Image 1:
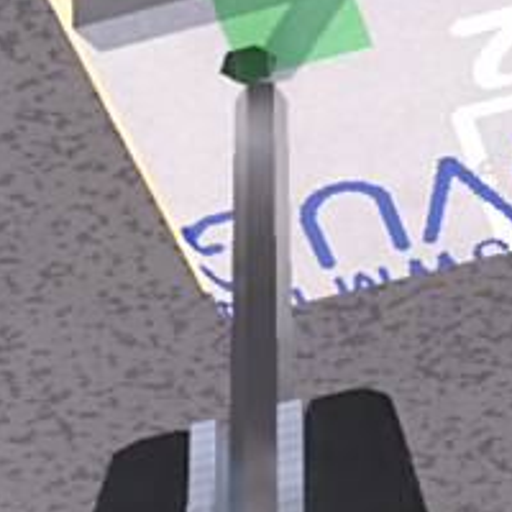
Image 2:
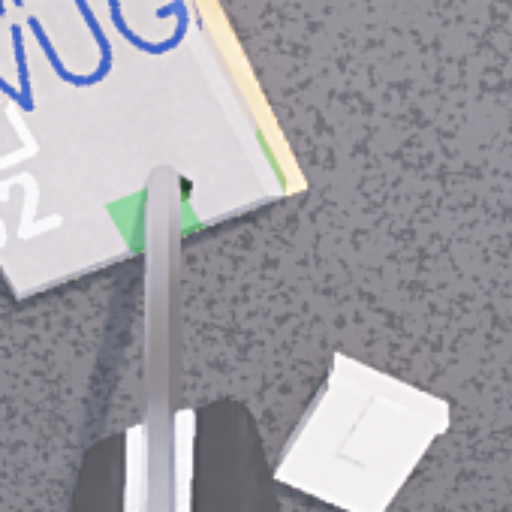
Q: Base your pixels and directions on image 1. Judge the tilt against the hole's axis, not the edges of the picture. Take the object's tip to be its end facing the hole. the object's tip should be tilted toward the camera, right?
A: yes
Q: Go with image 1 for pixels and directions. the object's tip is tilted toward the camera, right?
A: no
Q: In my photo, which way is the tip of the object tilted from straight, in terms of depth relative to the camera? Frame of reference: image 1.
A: Away from the camera
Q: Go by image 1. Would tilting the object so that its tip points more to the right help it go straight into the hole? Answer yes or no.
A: no
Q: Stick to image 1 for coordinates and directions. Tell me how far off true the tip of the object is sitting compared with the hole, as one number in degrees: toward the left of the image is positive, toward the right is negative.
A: -4°
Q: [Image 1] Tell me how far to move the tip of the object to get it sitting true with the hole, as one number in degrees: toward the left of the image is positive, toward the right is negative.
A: 4°
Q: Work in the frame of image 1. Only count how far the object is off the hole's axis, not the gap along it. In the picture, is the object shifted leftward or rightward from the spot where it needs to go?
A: It's shifted rightward.
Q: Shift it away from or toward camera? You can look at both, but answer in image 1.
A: Toward
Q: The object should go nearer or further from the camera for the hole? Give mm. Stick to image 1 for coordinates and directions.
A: Nearer, 2.9 mm.
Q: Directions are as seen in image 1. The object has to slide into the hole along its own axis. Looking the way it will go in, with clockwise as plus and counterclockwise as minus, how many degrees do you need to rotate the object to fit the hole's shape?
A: -16°
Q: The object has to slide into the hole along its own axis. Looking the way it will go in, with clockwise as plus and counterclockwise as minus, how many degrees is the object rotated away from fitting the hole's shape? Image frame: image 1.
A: +16°
